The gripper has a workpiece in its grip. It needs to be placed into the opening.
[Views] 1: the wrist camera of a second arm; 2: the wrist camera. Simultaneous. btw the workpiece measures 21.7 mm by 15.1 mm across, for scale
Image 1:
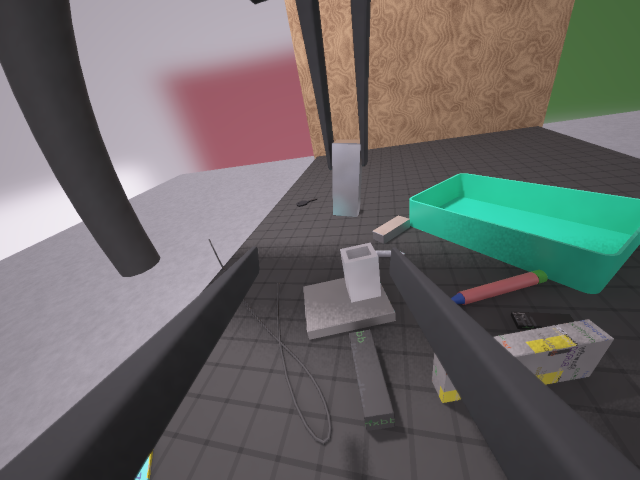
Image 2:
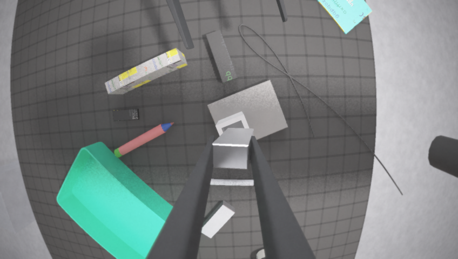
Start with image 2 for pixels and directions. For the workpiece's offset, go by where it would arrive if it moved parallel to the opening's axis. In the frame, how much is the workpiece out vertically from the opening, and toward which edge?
2.0 mm, toward the top edge

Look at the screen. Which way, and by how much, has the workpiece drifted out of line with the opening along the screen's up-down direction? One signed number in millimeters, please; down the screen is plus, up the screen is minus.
-2.0 mm

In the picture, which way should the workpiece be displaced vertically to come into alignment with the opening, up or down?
Down

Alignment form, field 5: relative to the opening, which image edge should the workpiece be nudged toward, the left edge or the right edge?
Left edge

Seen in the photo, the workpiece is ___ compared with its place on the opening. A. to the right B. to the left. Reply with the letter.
A

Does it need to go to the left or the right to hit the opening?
left

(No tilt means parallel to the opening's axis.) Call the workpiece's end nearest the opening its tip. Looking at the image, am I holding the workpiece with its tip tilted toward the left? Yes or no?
No

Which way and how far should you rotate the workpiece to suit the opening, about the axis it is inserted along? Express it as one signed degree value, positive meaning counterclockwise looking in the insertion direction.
+23°

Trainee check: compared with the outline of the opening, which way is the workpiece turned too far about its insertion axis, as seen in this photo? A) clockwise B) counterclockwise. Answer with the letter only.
A
